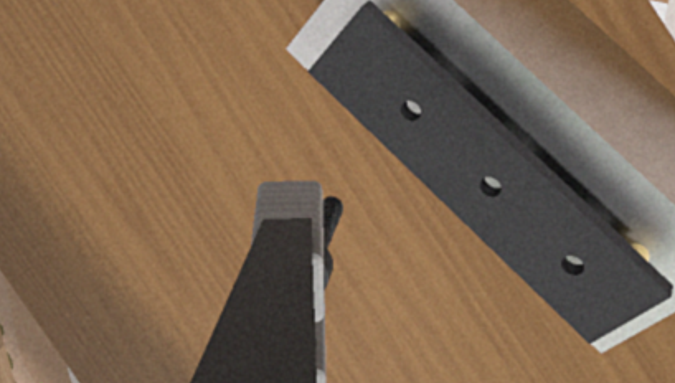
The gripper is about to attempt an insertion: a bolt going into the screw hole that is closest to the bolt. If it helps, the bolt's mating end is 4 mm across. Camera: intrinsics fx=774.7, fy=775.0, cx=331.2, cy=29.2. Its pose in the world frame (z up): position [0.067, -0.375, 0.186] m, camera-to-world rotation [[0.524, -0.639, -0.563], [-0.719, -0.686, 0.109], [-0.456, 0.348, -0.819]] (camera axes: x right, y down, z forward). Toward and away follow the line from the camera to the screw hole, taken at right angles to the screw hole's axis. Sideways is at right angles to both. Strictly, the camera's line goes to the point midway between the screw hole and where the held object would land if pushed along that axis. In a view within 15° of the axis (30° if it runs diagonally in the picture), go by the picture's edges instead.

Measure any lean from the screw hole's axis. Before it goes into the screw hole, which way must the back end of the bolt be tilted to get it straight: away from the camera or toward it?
The back end must be tilted 14° away from the camera.

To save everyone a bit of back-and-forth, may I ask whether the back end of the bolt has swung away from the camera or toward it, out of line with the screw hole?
Toward

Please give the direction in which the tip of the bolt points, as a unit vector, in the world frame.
[-0.25, 0.13, -0.96]

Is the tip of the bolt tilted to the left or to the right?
The tip is tilted to the left.

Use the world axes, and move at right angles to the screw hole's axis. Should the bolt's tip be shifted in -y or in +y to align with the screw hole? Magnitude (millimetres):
0 mm

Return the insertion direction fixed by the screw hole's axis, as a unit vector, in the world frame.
[0.00, 0.00, -1.00]

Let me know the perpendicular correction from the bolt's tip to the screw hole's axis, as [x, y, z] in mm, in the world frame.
[-0.3, 0.4, 0.0]

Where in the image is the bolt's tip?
[332, 206]

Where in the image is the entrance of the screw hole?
[410, 111]

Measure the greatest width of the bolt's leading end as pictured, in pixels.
24 px

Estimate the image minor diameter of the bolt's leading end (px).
21 px

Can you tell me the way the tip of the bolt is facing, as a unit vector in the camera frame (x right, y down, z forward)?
[0.21, -0.27, 0.94]

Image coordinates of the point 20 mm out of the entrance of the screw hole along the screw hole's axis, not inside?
[370, 158]

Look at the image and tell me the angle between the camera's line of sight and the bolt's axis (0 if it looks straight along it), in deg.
31°

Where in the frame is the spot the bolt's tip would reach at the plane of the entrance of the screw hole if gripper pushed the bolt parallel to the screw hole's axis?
[412, 111]
